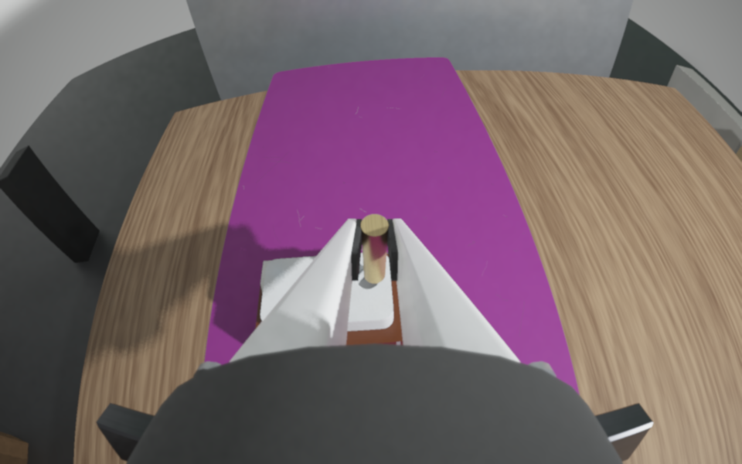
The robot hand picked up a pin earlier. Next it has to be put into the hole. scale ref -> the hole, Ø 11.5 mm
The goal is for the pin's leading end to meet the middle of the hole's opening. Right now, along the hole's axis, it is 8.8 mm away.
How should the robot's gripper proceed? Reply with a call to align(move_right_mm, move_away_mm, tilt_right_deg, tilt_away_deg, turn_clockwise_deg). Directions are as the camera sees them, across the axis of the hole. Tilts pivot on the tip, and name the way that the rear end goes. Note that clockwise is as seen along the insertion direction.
align(-3.7, 2.8, -3, 1, 0)
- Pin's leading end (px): [374, 273]
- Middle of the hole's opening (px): [367, 278]
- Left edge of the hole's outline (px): [356, 279]
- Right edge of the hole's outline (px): [378, 276]
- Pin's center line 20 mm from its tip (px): [374, 251]
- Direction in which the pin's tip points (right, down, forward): [0.00, 0.57, 0.82]
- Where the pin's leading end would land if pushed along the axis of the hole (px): [375, 282]
